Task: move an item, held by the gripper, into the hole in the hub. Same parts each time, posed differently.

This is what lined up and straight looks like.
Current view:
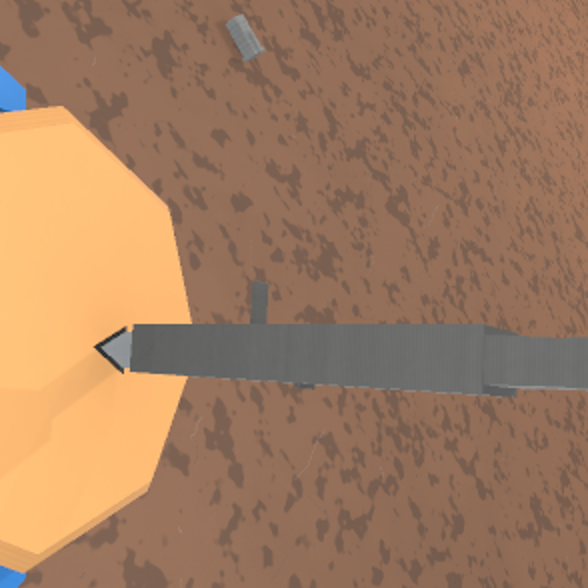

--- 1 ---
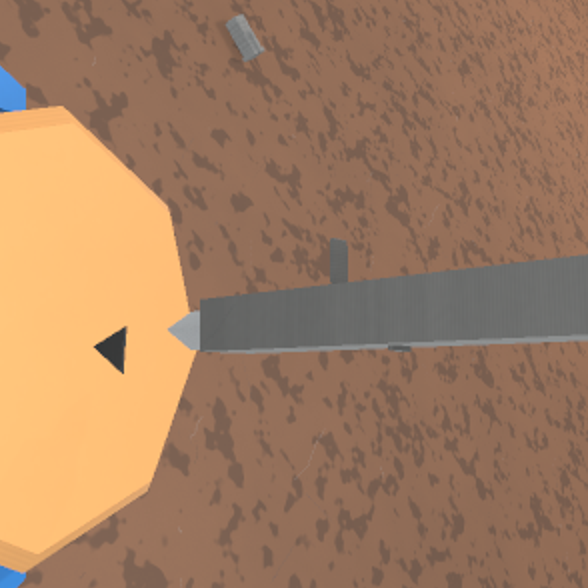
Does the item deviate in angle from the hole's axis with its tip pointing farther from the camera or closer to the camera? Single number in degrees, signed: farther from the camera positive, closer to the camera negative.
4
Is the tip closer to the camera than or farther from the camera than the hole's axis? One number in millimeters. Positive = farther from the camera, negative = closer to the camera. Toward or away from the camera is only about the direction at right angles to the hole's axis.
0.6

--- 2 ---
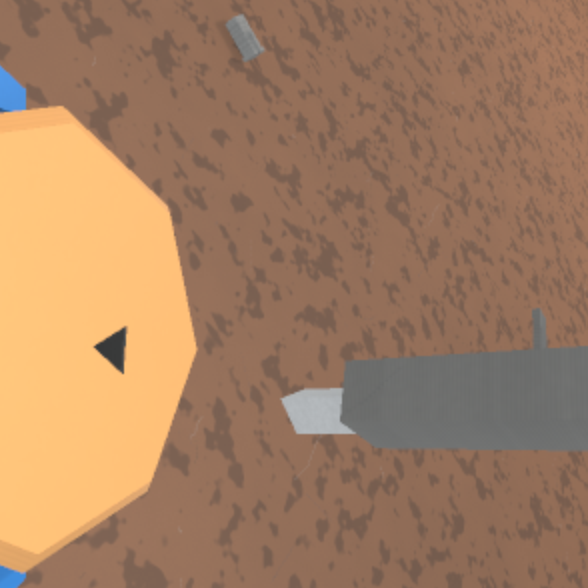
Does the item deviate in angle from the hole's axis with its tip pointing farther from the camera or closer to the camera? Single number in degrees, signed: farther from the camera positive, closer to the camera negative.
-5
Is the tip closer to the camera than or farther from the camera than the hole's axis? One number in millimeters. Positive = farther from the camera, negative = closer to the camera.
-2.6

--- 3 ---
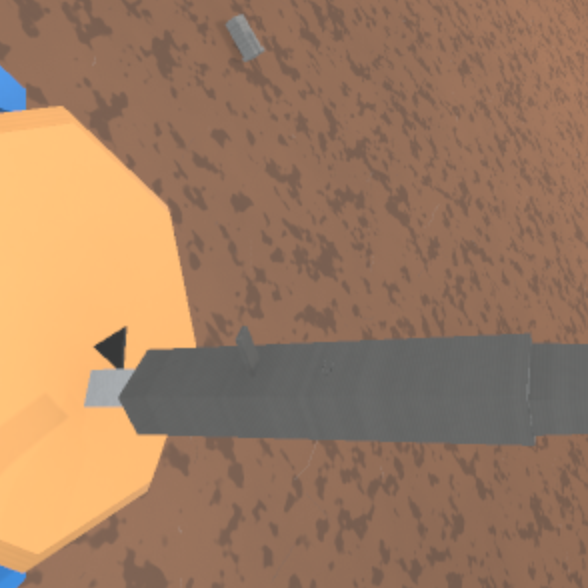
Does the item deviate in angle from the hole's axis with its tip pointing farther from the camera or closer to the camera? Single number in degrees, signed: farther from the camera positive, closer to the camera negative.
-11
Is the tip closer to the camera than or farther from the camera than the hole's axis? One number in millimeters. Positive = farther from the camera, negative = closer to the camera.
-4.9

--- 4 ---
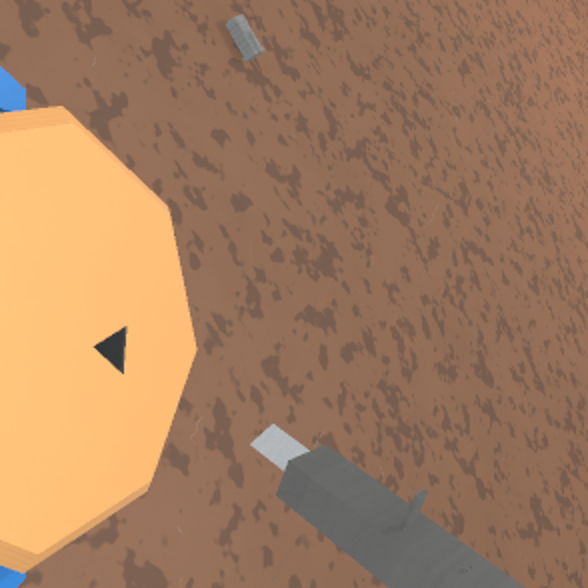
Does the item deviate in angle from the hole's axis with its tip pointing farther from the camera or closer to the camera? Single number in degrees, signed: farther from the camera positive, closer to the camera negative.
-5
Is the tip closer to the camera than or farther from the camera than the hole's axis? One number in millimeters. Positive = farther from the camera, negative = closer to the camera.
18.7

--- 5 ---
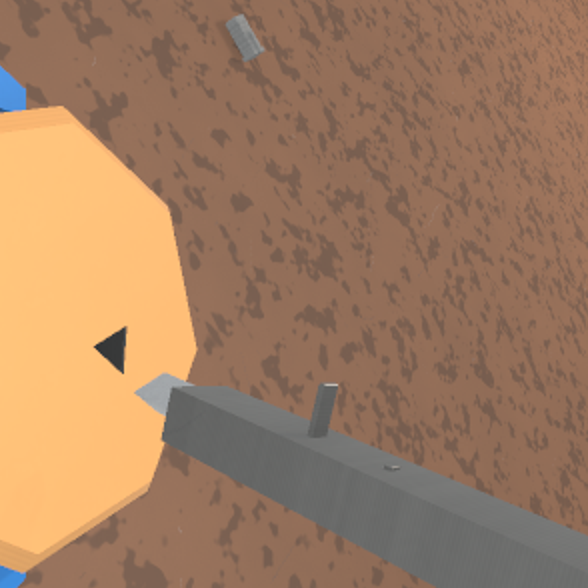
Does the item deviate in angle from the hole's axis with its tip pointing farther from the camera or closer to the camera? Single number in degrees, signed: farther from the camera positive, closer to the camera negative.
3
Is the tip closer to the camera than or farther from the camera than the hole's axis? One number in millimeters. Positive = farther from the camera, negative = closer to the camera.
-4.7

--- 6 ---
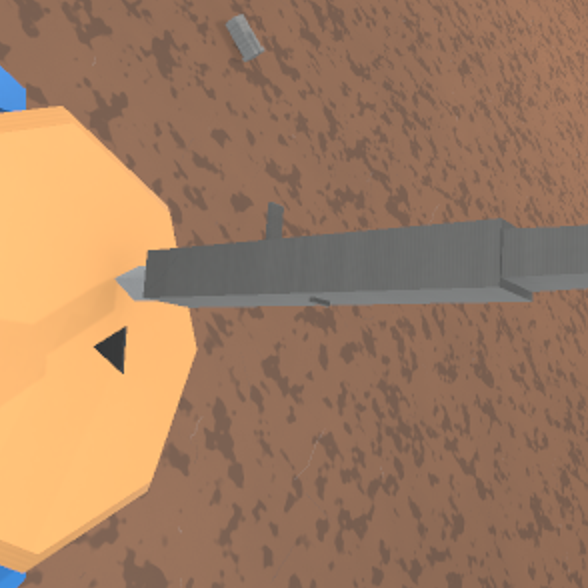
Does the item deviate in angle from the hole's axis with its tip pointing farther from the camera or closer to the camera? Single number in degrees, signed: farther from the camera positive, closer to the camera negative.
0
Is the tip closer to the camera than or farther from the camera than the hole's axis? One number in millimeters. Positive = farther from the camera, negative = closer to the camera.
1.3
